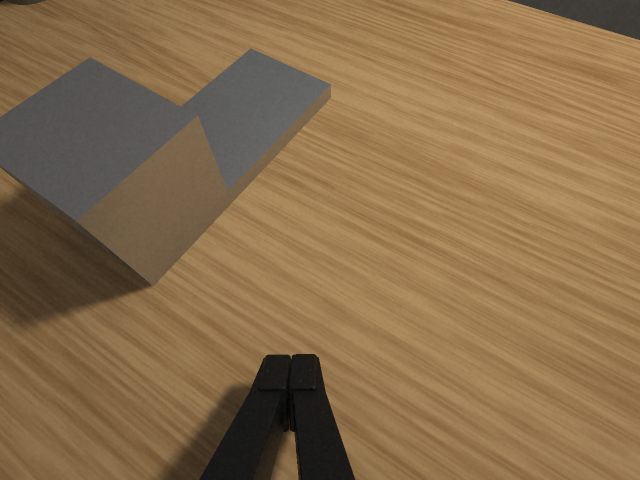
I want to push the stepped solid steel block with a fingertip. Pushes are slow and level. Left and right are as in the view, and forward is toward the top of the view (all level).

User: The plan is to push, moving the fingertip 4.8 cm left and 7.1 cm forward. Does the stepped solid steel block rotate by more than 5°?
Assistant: No.

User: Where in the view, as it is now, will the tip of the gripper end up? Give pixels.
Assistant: (187, 200)

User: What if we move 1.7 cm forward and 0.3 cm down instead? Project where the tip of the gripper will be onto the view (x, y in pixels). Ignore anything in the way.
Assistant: (294, 326)

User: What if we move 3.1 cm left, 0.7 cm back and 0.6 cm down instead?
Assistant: (203, 398)
